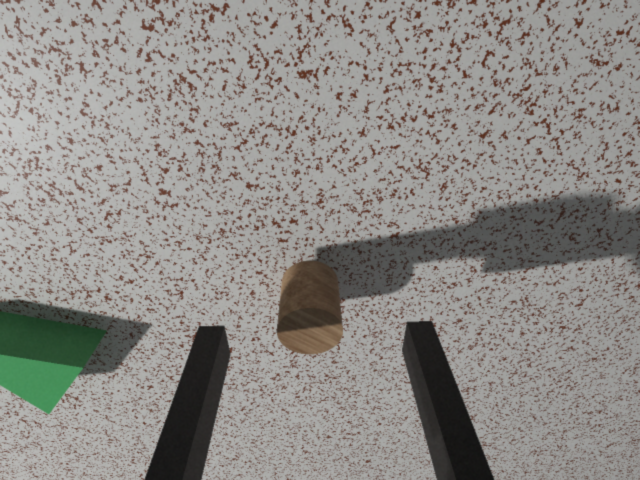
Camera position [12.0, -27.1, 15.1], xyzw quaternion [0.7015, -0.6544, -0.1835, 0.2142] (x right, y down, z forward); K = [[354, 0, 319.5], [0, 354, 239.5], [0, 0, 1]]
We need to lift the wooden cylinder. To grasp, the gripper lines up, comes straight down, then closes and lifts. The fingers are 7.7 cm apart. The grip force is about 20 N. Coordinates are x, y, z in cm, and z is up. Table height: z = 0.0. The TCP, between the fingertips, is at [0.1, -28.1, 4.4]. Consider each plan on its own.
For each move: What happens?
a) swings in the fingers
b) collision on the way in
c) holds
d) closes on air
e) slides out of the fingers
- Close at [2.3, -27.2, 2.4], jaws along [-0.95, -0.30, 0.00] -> b
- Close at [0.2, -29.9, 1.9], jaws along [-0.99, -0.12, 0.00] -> e
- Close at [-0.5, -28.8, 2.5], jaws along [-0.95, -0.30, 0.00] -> c
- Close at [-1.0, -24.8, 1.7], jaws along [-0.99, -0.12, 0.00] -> d
